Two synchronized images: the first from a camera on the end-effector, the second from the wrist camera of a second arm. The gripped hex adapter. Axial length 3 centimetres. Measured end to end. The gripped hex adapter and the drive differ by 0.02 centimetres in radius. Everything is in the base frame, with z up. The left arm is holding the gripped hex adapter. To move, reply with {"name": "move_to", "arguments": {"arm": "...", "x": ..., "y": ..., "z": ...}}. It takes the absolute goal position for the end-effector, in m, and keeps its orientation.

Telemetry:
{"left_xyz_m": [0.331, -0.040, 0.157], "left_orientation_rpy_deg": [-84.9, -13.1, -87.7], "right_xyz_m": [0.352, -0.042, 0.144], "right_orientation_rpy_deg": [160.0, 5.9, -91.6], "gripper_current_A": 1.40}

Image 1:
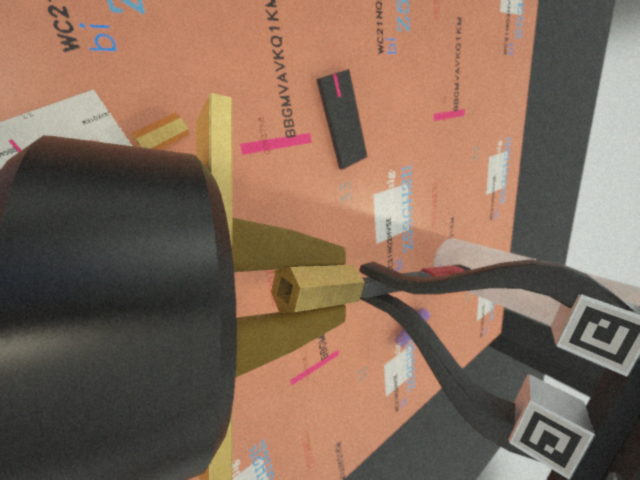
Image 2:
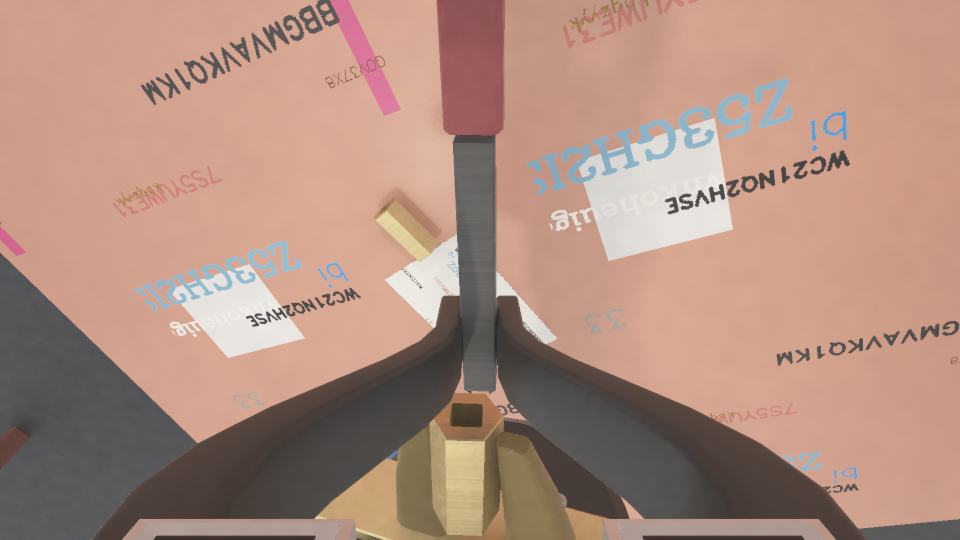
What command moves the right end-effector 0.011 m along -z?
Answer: {"name": "move_to", "arguments": {"arm": "right", "x": 0.352, "y": -0.042, "z": 0.133}}

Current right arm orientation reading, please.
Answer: [160.0, 5.9, -91.6]
